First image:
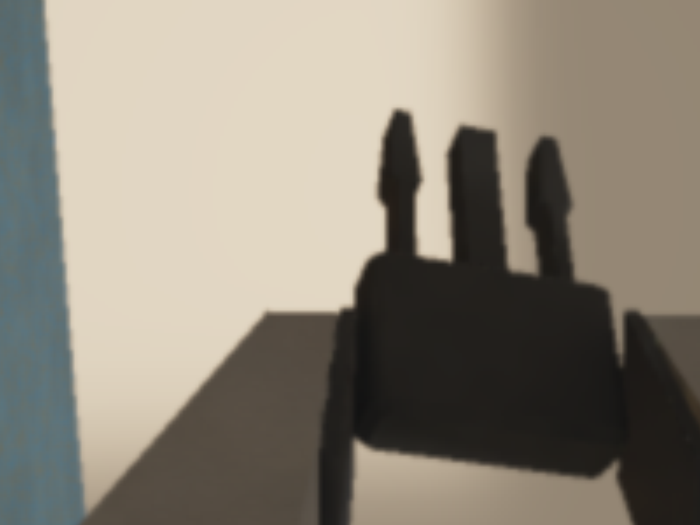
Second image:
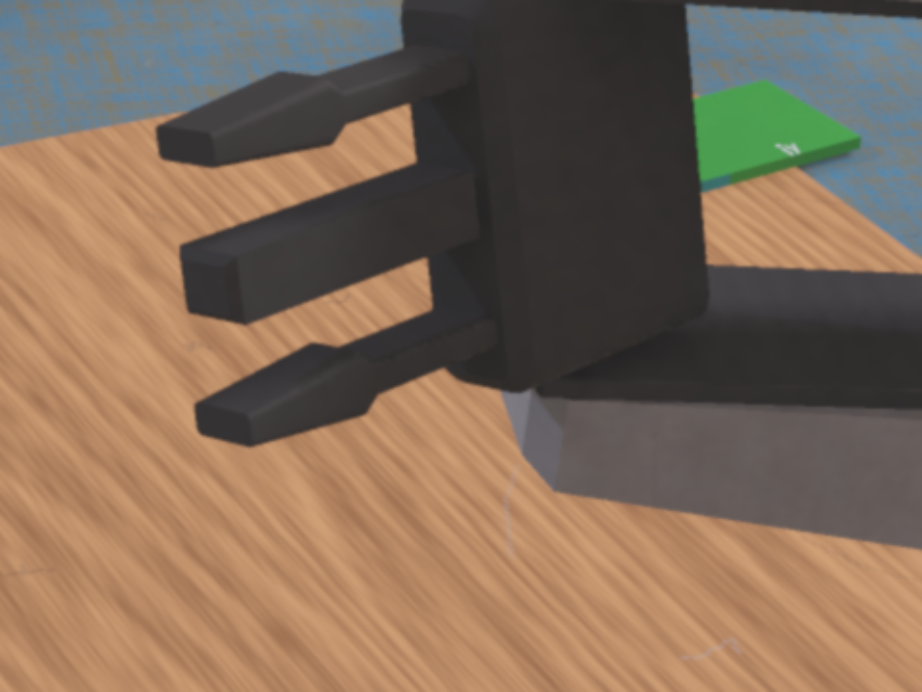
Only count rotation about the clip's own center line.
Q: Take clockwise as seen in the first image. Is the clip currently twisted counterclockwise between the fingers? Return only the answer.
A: no
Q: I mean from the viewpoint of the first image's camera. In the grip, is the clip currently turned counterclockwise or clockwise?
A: clockwise
